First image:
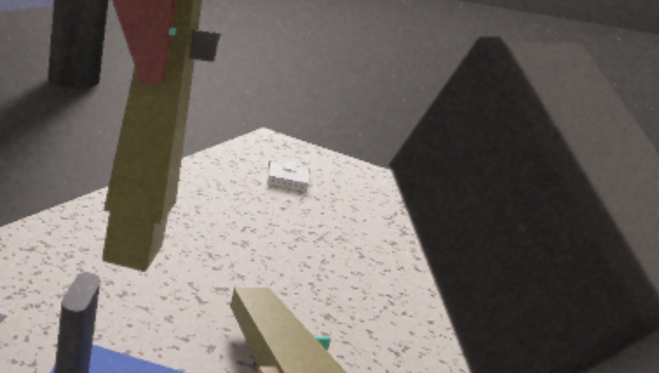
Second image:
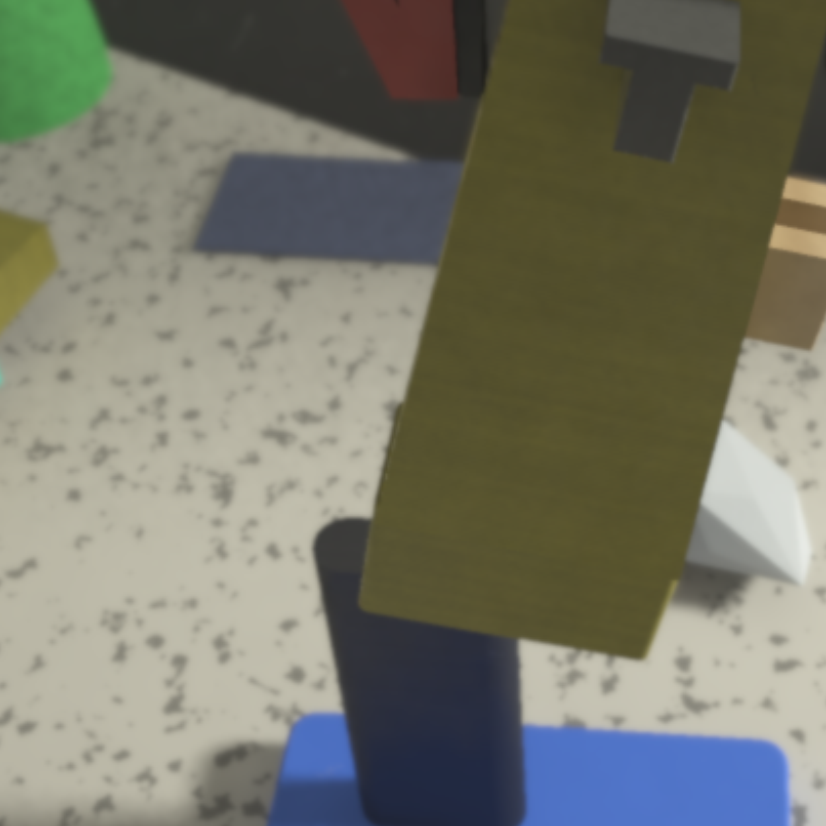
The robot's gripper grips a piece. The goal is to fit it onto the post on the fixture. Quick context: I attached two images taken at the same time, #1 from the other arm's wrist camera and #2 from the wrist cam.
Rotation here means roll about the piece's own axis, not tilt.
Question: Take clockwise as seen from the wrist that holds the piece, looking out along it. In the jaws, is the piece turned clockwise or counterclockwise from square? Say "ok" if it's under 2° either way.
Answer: clockwise
